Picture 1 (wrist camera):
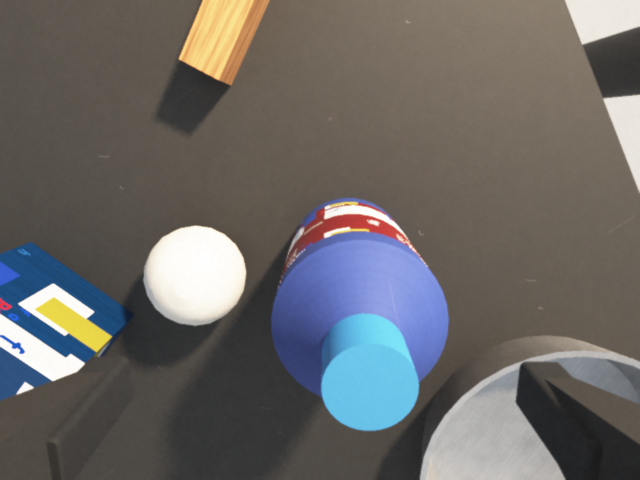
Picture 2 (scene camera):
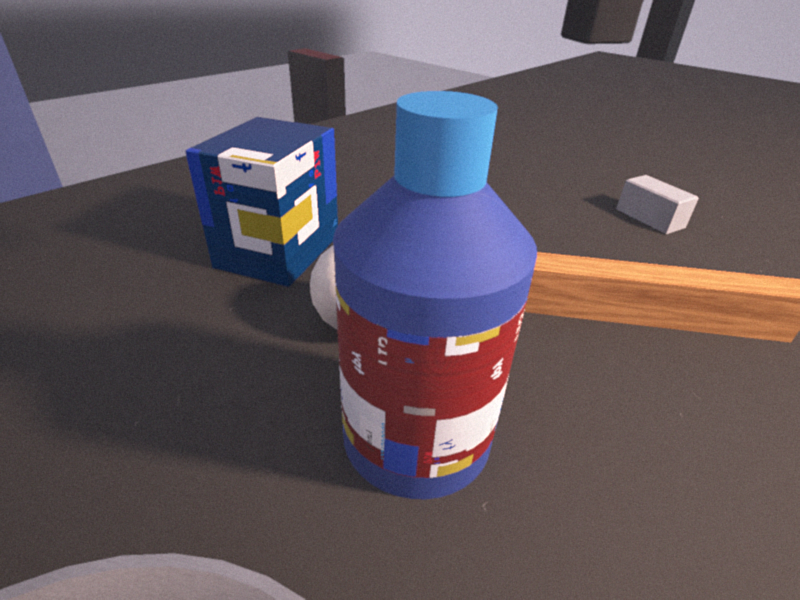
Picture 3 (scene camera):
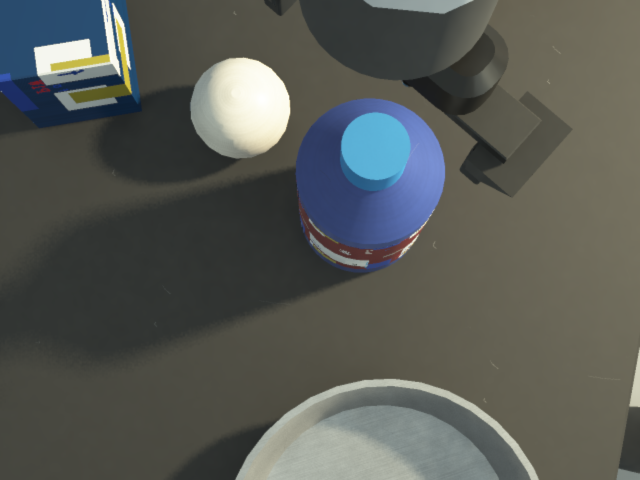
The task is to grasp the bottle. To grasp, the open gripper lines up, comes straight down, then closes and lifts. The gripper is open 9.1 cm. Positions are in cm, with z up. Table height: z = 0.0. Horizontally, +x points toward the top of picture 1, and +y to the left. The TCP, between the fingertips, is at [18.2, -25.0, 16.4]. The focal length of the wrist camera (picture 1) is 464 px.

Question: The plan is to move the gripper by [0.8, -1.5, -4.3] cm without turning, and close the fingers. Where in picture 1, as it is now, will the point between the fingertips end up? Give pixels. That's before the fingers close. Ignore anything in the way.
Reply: [372, 287]

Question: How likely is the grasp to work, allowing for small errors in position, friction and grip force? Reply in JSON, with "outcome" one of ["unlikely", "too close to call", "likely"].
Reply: {"outcome": "unlikely"}
